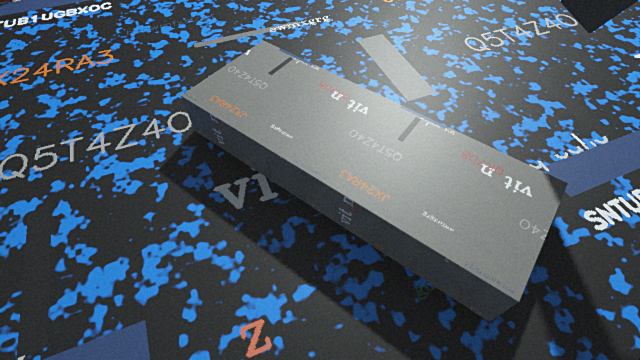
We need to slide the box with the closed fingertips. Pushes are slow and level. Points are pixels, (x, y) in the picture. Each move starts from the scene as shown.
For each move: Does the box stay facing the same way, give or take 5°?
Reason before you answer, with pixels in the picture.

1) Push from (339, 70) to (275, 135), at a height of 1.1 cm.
Center of mass: (353, 152)
Looking along the push, its line passes 4.4 cm right of the center of mass.
Pushing on the right turns it counterclockwise.
Answer: No

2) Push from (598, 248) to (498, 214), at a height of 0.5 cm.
Center of mass: (353, 152)
The line of the push goes through the center of mass.
That leaves almost no lever to turn it.
Answer: Yes

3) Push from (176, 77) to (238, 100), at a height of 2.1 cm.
Center of mass: (353, 152)
The line of the push goes through the center of mass.
That leaves almost no lever to turn it.
Answer: Yes

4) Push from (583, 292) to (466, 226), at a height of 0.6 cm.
Center of mass: (353, 152)
The line of the push goes through the center of mass.
That leaves almost no lever to turn it.
Answer: Yes
